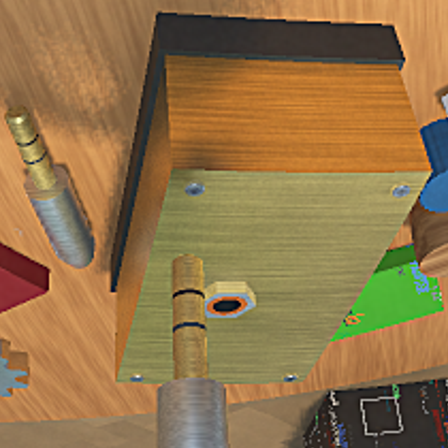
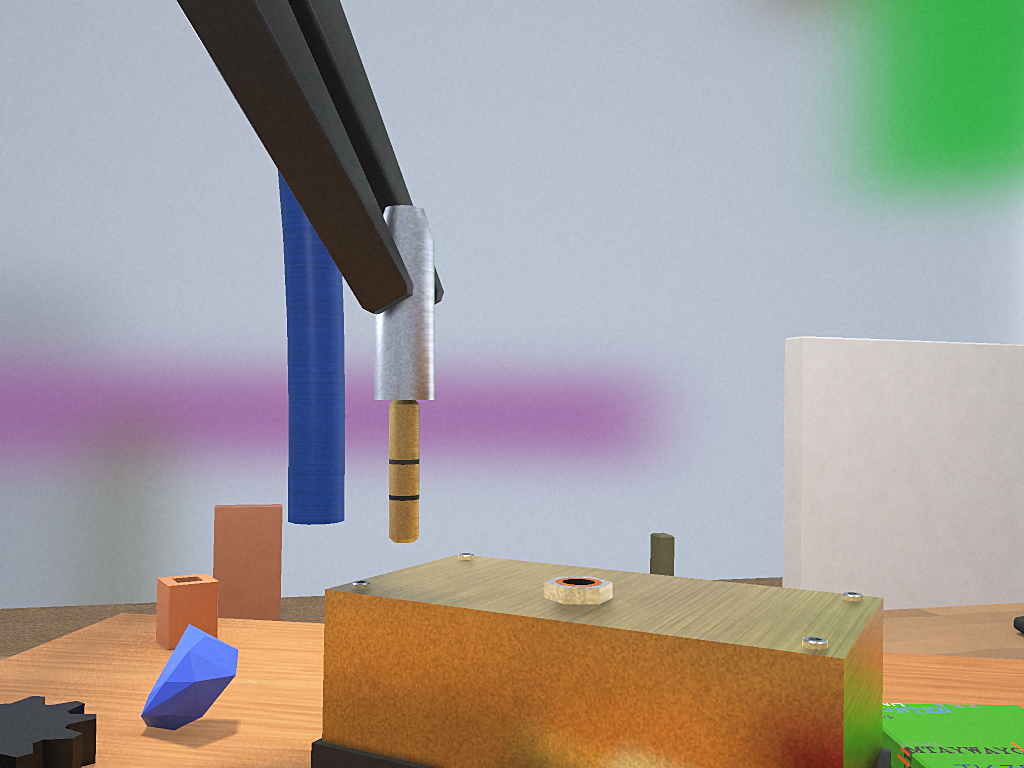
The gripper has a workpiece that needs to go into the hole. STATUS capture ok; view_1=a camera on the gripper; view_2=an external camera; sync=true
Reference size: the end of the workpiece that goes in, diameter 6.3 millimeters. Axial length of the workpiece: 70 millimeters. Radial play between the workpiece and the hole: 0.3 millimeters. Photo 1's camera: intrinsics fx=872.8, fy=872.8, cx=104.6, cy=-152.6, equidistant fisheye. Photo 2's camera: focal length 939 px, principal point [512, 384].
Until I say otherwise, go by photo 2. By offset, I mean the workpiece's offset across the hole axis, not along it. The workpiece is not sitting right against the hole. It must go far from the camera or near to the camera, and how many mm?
Near to the camera, by 2.4 mm.
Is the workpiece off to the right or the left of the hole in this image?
The left
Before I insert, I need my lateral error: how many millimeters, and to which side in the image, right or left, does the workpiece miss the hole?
36.9 mm, left
